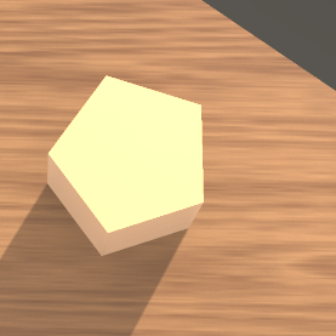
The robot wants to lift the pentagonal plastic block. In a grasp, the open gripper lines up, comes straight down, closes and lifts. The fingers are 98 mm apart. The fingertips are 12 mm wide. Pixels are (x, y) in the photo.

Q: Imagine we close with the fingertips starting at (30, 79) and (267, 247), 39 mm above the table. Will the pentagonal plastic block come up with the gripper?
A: Yes
